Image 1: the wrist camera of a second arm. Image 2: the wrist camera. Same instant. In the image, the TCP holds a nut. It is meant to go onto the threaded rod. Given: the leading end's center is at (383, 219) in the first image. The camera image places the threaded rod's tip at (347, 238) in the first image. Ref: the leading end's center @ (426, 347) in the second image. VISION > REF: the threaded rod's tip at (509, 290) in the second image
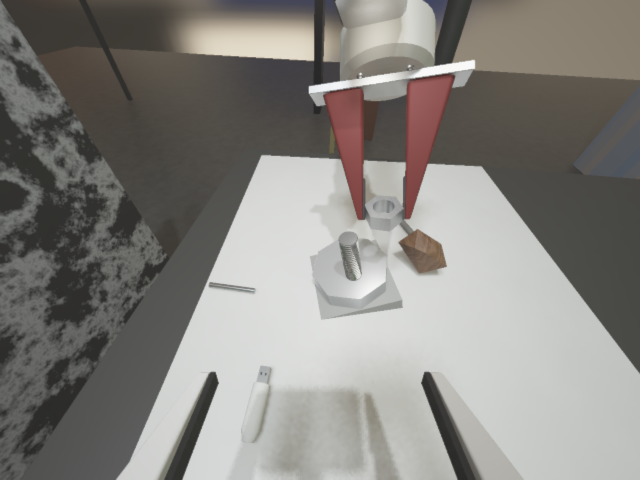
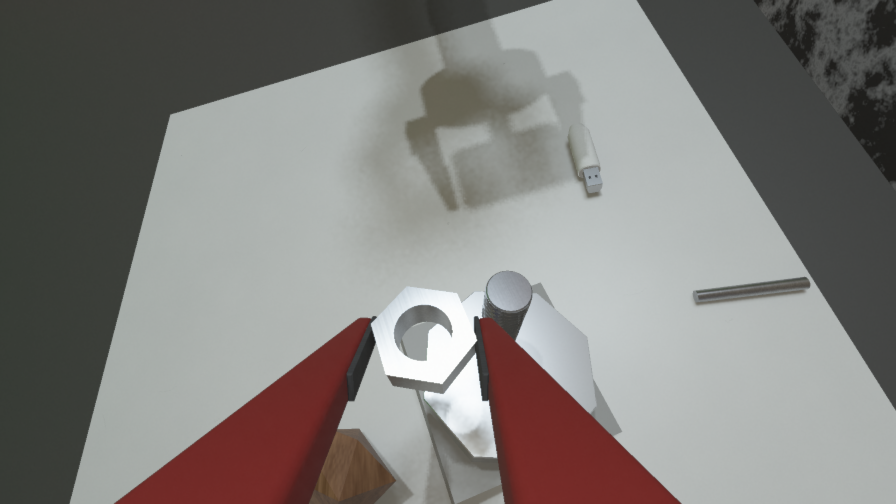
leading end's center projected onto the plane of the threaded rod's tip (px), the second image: (426, 348)

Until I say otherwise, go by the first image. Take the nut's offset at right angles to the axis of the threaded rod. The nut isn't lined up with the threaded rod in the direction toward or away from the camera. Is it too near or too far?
Too far

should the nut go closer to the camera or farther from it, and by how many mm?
closer to the camera, 16.3 mm
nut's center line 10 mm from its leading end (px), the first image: (383, 210)

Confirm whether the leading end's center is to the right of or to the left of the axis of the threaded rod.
right
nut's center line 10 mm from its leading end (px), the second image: (424, 336)
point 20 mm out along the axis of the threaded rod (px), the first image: (345, 220)

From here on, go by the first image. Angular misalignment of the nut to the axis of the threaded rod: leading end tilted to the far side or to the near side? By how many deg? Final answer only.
1° to the near side
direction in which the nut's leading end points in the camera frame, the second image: [0.02, 0.51, 0.86]

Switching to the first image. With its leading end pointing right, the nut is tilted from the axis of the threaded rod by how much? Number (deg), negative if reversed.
-1
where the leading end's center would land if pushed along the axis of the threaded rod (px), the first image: (383, 220)
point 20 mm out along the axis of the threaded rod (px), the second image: (517, 259)

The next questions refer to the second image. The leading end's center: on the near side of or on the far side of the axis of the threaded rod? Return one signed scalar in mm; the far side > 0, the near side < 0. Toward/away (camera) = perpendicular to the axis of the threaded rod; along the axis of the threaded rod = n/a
-22.5

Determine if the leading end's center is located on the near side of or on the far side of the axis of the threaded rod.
near side
